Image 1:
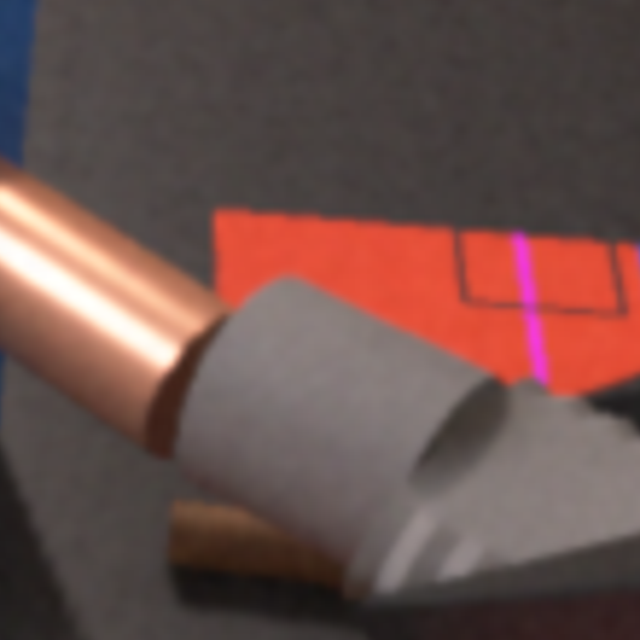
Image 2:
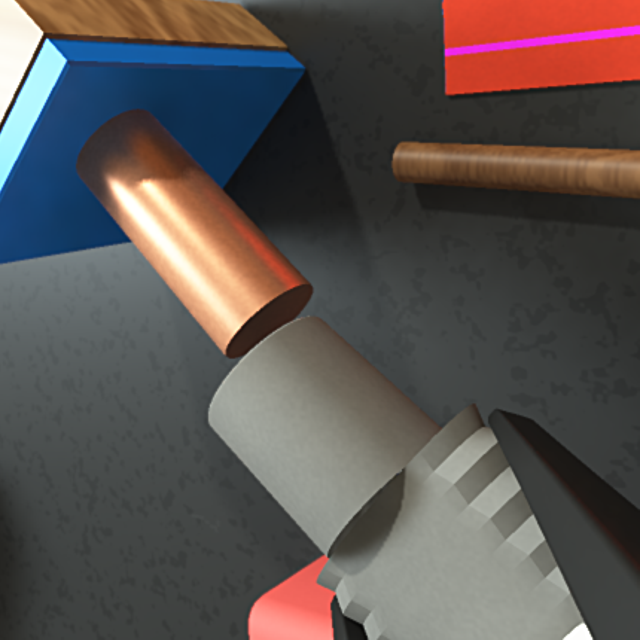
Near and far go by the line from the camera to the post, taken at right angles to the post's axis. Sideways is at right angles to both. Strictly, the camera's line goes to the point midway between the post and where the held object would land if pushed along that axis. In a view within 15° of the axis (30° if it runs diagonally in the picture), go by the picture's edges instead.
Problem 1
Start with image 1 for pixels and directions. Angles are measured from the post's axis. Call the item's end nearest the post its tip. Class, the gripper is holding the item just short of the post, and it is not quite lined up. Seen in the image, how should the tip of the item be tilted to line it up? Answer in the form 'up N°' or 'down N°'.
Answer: up 6°

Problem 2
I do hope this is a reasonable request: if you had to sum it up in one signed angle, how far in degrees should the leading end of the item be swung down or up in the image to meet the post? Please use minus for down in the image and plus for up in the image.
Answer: +6°

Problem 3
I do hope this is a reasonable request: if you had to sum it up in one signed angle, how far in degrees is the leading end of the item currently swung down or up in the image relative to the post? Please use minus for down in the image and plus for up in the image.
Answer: -6°

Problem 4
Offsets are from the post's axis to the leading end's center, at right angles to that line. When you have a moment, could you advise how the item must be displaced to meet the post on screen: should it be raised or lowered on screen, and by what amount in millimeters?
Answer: Lowered, 2.7 mm

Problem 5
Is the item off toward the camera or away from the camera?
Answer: toward the camera

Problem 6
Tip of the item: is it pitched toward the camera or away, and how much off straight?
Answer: Toward, 4°
